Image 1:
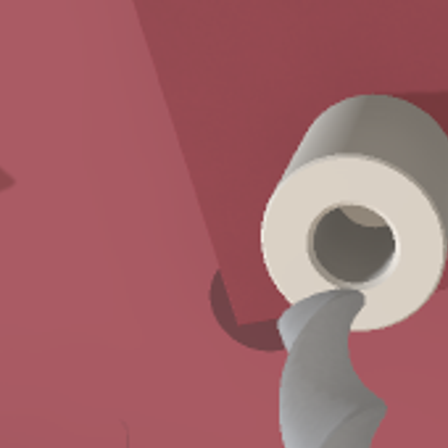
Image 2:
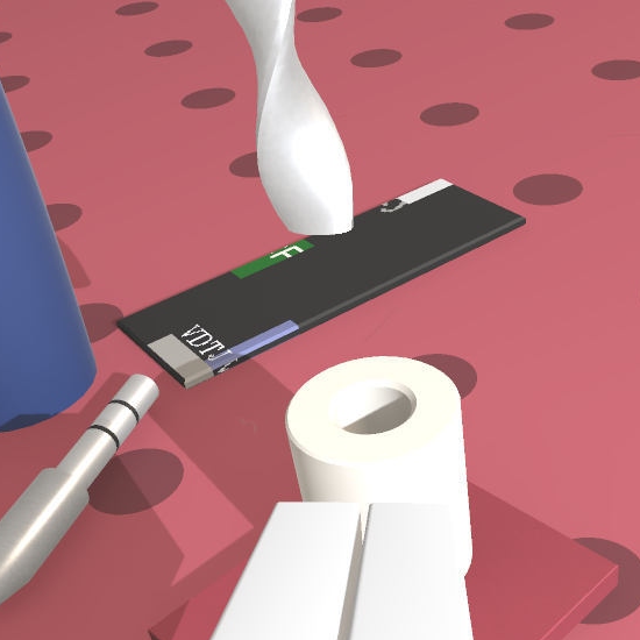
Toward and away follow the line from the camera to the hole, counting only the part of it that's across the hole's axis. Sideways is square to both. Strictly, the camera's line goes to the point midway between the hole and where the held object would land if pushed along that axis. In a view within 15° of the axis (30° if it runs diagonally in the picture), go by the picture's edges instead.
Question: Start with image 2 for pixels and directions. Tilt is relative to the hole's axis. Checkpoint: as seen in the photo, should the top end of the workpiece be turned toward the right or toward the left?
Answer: right

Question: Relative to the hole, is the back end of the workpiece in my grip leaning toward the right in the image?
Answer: No

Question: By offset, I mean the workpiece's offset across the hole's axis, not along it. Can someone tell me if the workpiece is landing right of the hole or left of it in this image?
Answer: It's landing left of it.

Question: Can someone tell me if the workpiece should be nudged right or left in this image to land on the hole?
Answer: It should be nudged right.

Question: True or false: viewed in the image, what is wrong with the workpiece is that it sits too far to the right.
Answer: False

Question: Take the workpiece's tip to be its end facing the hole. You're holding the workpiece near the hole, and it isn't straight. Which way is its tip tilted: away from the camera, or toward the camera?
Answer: toward

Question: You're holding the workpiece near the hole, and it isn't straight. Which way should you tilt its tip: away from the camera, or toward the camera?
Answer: away

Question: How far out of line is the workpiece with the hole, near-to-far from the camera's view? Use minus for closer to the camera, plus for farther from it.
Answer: -1.2 mm

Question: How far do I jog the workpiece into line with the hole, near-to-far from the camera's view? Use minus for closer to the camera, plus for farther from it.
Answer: +1.2 mm

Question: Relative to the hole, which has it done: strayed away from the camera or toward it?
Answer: toward
